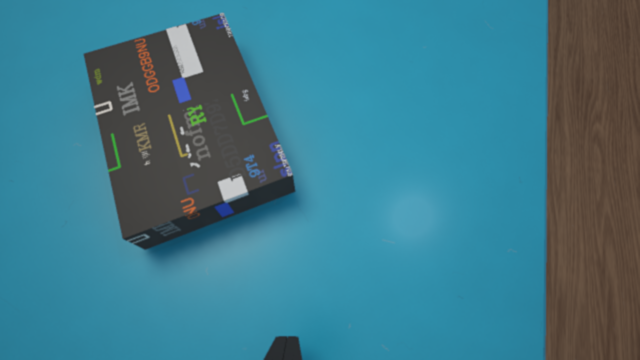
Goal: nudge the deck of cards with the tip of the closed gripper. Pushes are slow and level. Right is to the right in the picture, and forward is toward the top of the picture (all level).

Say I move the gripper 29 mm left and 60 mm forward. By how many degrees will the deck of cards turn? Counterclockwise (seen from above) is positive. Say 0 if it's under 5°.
0

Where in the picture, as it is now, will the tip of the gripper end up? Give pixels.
(219, 184)
